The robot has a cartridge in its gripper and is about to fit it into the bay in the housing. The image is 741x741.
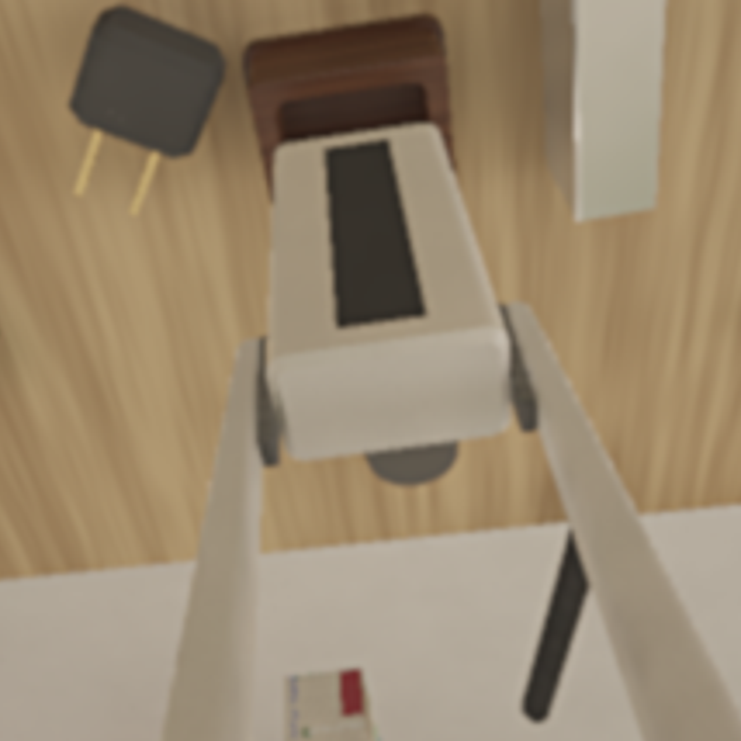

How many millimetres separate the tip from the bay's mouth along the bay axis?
18 mm
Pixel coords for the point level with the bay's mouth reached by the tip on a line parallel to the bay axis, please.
(355, 135)
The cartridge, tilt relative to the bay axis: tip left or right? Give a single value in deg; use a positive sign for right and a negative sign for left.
0.0
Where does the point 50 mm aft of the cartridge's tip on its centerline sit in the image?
(384, 342)
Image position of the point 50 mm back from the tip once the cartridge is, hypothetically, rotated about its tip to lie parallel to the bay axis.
(384, 342)
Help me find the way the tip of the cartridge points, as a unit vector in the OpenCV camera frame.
[-0.04, -0.56, 0.83]
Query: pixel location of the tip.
(360, 175)
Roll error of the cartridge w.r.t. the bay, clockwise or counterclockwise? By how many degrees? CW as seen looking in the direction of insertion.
0.0°
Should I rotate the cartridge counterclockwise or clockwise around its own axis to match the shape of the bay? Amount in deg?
0.0°
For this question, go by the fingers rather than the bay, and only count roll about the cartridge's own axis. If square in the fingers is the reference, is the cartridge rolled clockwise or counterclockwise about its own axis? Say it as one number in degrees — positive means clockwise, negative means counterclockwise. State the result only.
0.0
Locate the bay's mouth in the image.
(355, 135)
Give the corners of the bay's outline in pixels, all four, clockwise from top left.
(272, 103), (426, 80), (433, 166), (288, 187)
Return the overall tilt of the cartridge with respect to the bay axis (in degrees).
0.0°
